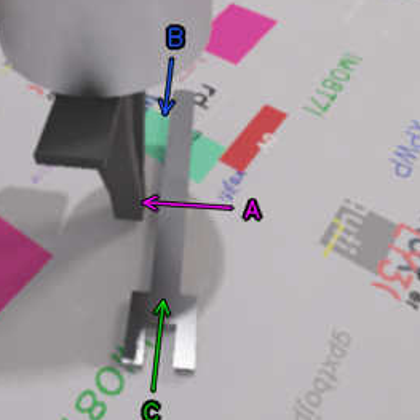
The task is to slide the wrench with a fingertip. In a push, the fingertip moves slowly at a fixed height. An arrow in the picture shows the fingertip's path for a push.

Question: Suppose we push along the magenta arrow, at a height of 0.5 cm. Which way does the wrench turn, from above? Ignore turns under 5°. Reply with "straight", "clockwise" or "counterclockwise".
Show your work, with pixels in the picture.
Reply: The push goes from [231, 208] to [143, 202].
In the picture, it goes mostly left.
The center of mass is at [172, 216].
The push's line passes above the center of mass.
Pushing left, above the center of mass, turns it counterclockwise.
Answer: counterclockwise
